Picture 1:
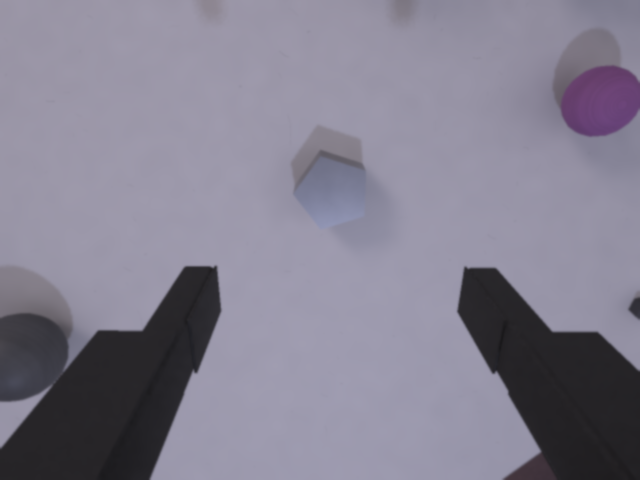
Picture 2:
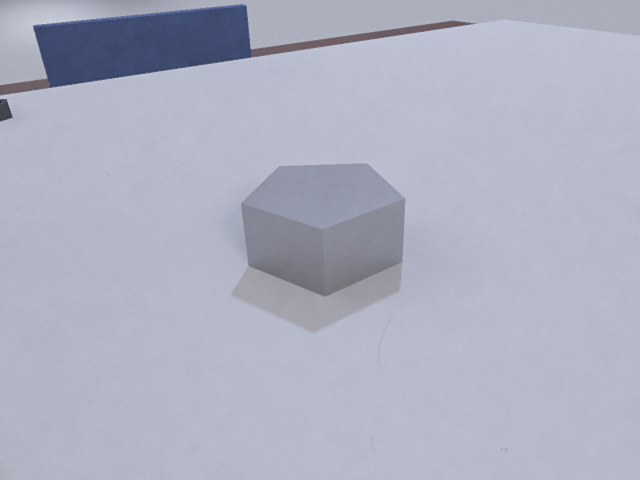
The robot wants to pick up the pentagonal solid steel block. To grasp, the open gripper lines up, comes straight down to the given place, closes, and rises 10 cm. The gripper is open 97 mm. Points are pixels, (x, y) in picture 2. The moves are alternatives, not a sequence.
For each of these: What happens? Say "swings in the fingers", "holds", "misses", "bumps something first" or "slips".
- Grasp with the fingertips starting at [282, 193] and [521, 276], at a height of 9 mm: holds
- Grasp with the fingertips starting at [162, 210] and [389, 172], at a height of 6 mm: misses
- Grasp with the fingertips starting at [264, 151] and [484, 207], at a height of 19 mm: slips
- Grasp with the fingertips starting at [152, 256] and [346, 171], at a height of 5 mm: slips
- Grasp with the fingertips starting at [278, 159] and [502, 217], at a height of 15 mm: slips
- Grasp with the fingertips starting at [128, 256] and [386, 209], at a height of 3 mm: holds
